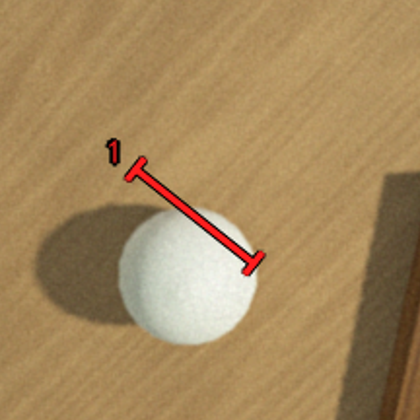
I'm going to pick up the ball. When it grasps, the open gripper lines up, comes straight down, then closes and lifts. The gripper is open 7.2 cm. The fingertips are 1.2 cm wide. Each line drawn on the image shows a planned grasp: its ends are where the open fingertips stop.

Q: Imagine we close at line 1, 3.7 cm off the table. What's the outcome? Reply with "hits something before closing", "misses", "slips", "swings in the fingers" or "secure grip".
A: hits something before closing
